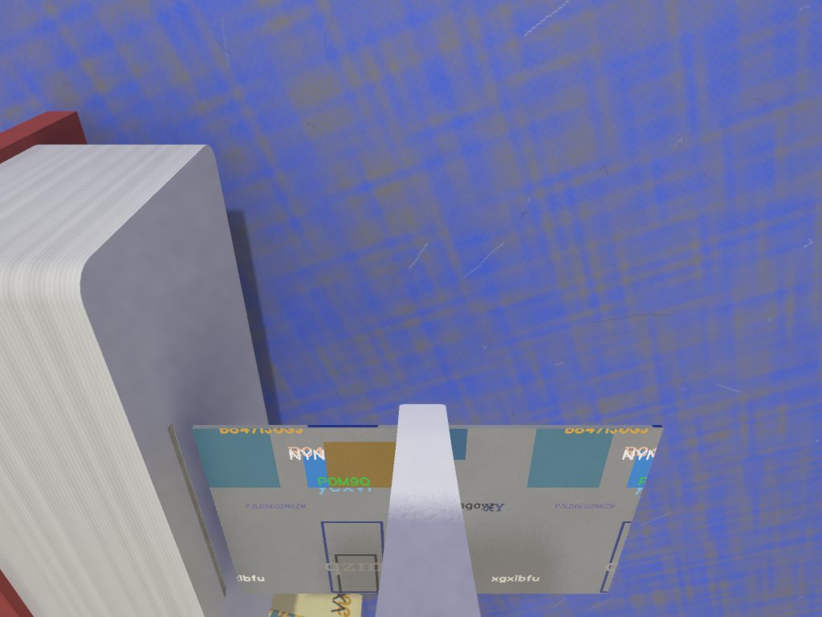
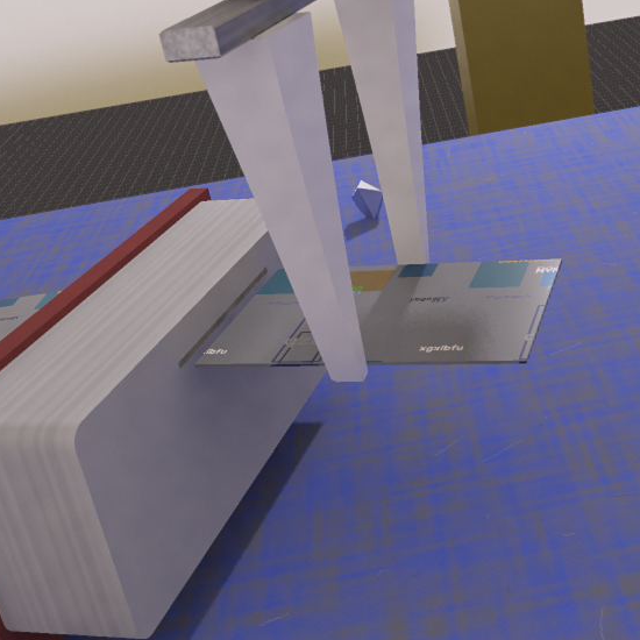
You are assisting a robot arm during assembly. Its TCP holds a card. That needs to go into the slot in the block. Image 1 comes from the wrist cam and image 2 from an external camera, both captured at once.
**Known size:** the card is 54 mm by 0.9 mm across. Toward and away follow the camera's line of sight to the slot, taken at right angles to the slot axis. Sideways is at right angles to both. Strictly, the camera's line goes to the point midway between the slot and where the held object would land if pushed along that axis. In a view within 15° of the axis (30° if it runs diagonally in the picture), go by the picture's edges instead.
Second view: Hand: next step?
It's lined up and straight, so guide it straight in.

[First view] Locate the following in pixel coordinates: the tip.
(220, 519)

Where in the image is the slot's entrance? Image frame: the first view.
(201, 520)

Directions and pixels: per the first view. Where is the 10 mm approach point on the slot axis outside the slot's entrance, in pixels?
(249, 520)

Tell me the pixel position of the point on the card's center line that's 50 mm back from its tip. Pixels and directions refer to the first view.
(459, 519)

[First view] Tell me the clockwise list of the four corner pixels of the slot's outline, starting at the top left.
(172, 423), (226, 588), (224, 596), (168, 431)

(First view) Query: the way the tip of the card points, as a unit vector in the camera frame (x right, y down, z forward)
[-1.00, 0.00, 0.00]

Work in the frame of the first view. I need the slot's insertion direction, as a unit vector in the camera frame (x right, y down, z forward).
[-1.00, 0.00, 0.00]

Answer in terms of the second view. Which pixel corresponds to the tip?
(239, 314)

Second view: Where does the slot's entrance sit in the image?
(226, 313)

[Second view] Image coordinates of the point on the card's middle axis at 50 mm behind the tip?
(412, 309)

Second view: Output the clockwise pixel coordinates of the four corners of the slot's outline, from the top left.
(265, 267), (267, 273), (180, 368), (179, 362)

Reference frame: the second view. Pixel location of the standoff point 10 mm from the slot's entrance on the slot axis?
(259, 313)

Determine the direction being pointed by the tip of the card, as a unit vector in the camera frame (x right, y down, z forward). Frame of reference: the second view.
[-0.97, 0.05, 0.25]

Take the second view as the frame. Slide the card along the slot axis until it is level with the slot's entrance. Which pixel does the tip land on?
(226, 314)

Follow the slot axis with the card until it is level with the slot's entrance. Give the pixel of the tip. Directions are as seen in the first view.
(201, 519)
